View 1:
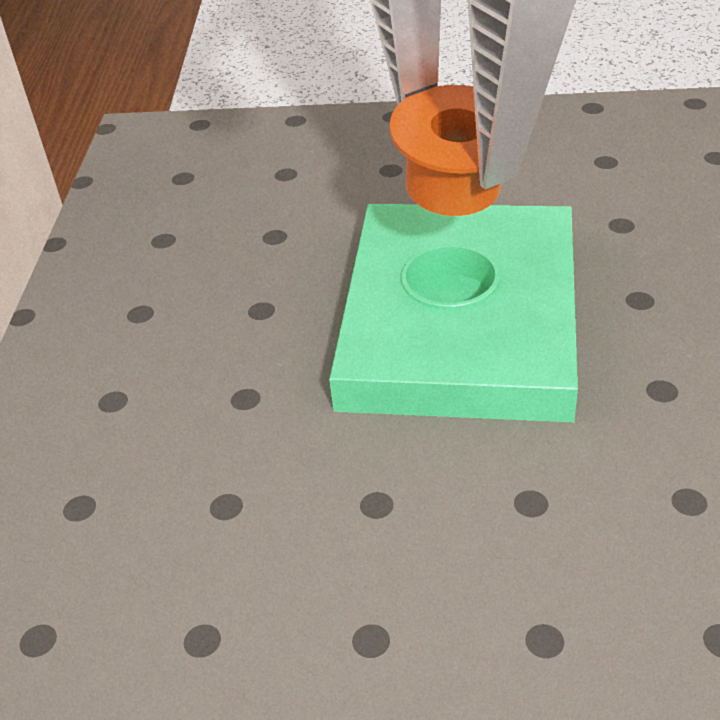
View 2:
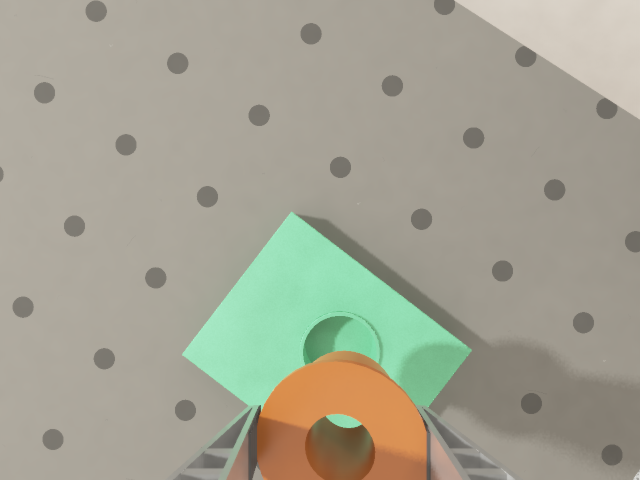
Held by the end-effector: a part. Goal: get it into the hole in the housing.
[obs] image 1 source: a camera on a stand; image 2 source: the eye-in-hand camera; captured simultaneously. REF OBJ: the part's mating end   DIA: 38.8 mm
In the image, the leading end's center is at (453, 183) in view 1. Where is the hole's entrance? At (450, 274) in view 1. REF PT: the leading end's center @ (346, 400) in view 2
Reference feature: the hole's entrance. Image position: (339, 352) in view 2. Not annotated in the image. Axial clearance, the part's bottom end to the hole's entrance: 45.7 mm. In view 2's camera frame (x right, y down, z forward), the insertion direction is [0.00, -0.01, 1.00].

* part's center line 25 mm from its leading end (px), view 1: (457, 134)
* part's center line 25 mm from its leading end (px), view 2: (340, 440)
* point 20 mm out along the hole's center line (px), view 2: (342, 368)
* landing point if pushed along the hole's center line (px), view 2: (340, 356)
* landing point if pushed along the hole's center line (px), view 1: (454, 272)

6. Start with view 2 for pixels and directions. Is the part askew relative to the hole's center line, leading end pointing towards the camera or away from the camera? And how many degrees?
away, 2°

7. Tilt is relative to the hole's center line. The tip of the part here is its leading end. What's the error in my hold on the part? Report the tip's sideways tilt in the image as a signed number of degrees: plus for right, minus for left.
8°

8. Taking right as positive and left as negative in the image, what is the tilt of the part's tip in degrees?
8°

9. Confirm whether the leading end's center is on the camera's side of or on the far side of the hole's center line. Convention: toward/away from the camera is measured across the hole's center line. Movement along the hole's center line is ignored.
far side

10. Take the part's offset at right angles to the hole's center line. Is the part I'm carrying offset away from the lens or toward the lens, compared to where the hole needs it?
It's offset away from the lens.

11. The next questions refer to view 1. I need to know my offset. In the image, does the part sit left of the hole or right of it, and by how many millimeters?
Right of it, 1.6 mm

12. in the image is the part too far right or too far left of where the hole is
too far right
